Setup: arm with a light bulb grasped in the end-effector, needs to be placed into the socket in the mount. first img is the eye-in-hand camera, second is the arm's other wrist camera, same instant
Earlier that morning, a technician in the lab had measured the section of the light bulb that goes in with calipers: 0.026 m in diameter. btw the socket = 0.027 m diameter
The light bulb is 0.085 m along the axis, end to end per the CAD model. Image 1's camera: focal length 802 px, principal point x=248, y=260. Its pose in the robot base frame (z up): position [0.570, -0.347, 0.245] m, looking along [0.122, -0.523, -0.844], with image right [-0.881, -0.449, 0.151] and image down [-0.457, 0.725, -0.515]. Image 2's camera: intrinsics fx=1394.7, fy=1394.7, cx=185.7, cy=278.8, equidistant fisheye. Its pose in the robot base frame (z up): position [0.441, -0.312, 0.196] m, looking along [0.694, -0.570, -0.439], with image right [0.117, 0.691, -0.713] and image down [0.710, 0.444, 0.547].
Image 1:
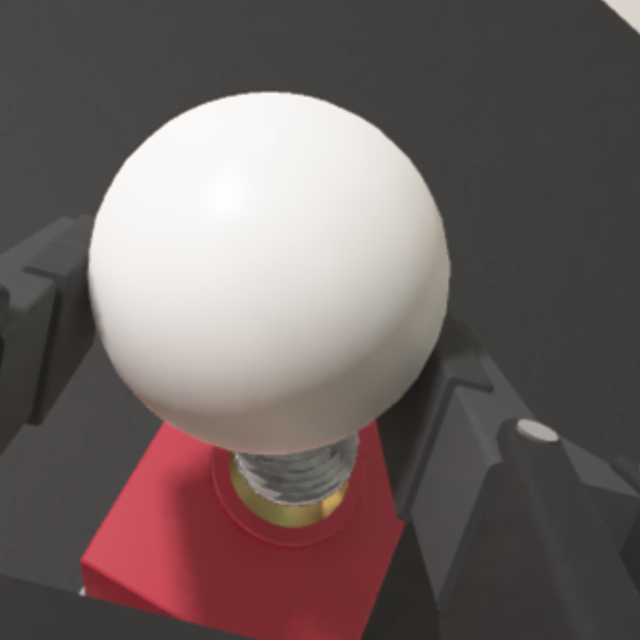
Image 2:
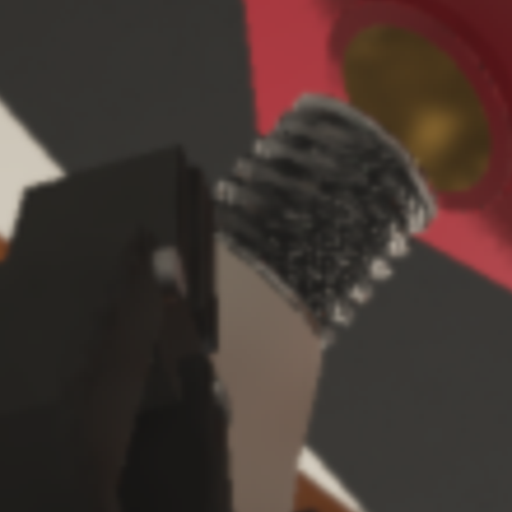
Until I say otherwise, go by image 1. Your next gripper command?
Tilt the light bulb's rear end 15° right and 9° down in the image, pivoting on its leading end. Shift the light bulb 0.9 mm right and 0.6 mm up in the image. Then guide it straight in.
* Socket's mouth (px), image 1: x=289, y=464
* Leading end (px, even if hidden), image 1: x=296, y=450
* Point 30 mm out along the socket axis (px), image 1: x=320, y=416
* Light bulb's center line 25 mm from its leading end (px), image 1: x=286, y=387
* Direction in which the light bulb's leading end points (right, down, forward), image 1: [0.12, 0.65, 0.75]
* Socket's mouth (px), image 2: x=414, y=110
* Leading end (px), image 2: x=369, y=154
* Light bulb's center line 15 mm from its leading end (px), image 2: x=299, y=233
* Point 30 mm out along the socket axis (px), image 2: x=270, y=221
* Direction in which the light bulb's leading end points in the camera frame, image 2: [0.66, -0.73, 0.19]
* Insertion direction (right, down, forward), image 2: [0.71, -0.55, 0.44]
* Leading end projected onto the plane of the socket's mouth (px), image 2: x=419, y=115
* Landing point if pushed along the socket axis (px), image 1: x=286, y=466
